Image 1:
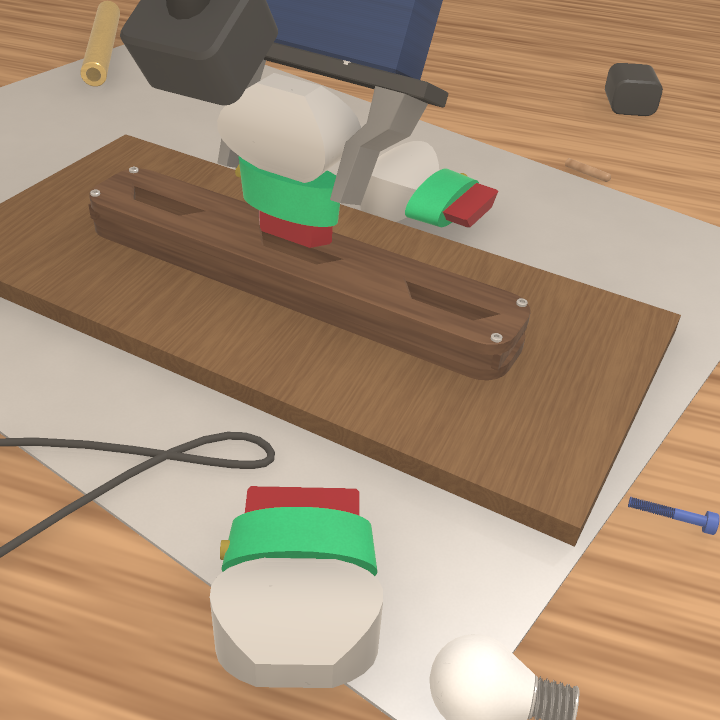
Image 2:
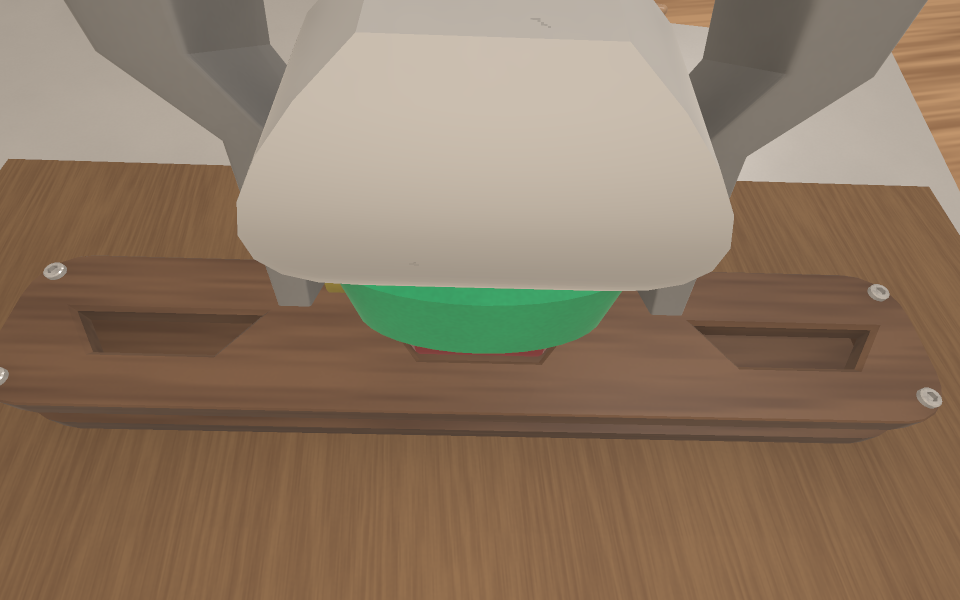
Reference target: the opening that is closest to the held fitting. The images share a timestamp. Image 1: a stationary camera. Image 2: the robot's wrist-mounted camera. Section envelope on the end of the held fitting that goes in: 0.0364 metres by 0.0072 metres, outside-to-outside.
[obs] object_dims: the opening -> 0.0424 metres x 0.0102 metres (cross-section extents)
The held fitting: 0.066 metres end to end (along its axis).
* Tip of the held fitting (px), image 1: [290, 235]
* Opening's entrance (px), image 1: [296, 248]
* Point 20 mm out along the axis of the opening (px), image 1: [296, 207]
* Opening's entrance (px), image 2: [479, 338]
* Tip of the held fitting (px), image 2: [479, 339]
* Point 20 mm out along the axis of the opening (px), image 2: [481, 292]
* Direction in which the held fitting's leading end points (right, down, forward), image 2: [-0.03, 0.50, 0.87]
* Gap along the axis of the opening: 8.4 mm
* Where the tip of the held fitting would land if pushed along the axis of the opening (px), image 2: [478, 356]
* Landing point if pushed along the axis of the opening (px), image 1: [290, 252]
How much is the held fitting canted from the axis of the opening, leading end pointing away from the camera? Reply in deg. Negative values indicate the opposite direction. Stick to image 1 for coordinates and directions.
0
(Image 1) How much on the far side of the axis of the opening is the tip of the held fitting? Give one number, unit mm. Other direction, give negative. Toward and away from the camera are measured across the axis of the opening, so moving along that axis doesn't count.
-3.6
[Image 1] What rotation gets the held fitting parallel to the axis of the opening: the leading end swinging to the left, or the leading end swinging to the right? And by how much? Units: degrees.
0°
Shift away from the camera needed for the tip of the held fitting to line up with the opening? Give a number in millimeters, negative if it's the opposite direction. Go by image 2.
4.4
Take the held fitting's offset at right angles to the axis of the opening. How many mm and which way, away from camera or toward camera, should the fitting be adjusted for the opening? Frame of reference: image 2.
4.4 mm away from the camera.
